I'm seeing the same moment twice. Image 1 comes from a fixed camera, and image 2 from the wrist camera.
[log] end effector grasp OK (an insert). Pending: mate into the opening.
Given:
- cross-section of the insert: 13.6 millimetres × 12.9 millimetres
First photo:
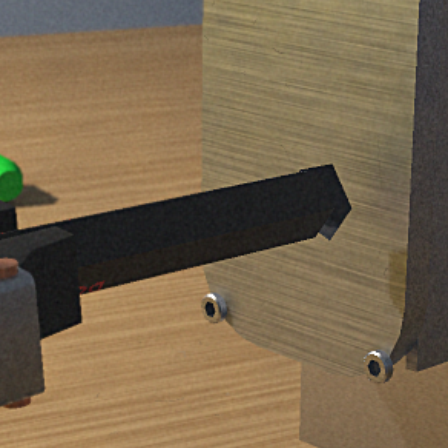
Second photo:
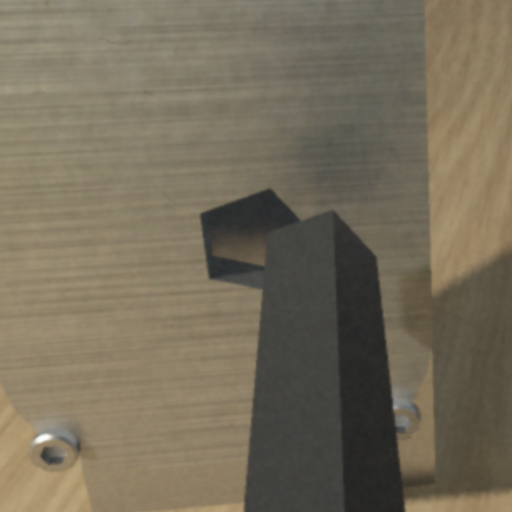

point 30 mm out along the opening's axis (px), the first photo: (211,224)
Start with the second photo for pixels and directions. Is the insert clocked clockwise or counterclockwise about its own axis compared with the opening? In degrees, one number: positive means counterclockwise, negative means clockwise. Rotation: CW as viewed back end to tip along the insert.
0
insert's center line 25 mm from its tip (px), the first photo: (213,222)
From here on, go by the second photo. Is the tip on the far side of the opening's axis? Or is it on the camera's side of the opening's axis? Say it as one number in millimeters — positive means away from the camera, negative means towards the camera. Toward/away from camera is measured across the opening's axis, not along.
-4.5
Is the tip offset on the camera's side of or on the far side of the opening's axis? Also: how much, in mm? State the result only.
camera's side, 4.5 mm
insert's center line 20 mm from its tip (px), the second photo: (319,345)
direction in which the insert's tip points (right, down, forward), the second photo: [-0.15, -0.46, 0.88]
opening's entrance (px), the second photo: (256,243)
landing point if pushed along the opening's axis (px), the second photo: (318,216)
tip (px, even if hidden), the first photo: (309,200)
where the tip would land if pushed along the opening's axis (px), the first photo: (352,191)
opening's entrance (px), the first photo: (321,200)
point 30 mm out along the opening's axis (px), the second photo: (242,368)
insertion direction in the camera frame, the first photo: [0.71, -0.19, 0.68]
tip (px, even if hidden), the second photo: (318,258)
